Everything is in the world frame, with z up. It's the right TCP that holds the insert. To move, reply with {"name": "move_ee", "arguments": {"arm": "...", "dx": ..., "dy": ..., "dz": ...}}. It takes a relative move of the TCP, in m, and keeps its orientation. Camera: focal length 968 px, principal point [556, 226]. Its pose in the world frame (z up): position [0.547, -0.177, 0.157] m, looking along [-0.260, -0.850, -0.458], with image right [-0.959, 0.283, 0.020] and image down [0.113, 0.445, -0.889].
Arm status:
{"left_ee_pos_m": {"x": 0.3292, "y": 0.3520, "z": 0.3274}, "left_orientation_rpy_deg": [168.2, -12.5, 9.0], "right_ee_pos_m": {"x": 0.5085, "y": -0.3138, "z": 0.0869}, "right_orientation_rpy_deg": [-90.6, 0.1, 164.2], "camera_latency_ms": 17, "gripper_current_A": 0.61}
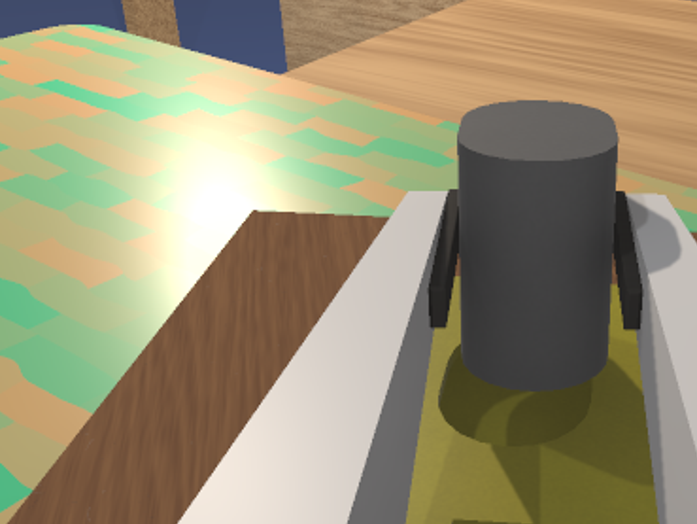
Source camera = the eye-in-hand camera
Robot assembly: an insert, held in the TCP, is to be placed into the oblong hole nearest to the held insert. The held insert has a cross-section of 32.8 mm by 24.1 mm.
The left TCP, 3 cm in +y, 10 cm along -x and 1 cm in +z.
{"name": "move_ee", "arguments": {"arm": "left", "dx": -0.1000, "dy": 0.0300, "dz": 0.0100}}
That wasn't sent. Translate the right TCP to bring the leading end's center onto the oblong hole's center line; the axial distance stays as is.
{"name": "move_ee", "arguments": {"arm": "right", "dx": 0.0037, "dy": 0.0026, "dz": 0.0000}}
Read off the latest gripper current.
0.61 A
